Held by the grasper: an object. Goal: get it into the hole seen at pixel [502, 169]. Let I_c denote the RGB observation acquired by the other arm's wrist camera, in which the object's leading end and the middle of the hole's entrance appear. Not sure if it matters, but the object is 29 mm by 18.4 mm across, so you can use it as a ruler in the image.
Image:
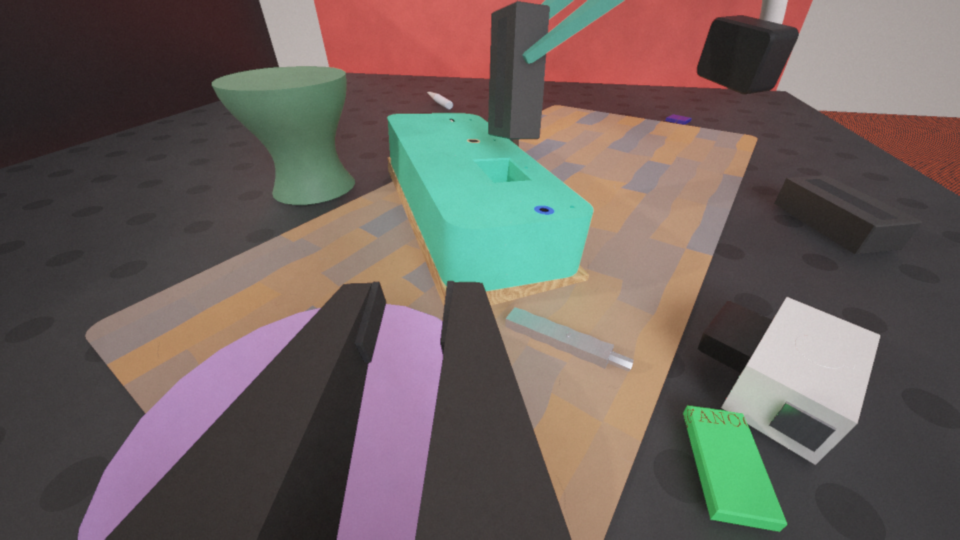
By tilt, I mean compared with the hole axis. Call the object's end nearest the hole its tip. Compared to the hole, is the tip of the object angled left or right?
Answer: Right.
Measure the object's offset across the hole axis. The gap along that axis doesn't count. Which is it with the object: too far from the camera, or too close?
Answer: Too far from the camera, 18.0 mm.
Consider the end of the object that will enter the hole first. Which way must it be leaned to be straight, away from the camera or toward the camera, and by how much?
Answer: Away from the camera, 11°
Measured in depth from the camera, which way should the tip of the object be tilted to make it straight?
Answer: Away from the camera
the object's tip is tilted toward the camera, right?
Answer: yes
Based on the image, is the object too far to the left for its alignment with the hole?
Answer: No
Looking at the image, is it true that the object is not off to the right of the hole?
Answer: No
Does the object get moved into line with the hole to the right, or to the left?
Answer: left
